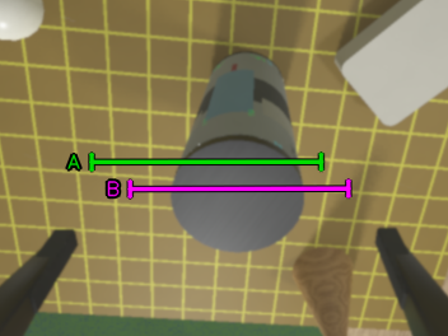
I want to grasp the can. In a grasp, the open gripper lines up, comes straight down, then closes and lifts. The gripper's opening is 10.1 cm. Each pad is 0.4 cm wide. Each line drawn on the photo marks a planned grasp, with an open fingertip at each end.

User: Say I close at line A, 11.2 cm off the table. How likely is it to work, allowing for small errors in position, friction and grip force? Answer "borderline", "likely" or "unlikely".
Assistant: likely
